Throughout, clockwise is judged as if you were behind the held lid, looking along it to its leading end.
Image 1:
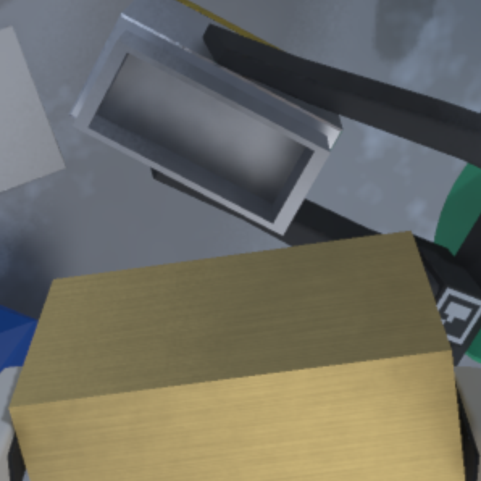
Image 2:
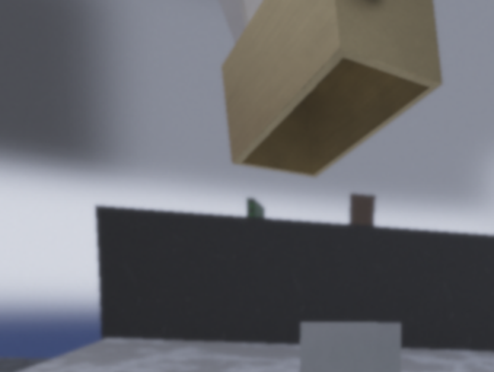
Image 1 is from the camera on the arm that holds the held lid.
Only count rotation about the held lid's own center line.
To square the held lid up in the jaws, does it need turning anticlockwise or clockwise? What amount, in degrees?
clockwise, 9°

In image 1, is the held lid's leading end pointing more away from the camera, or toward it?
away
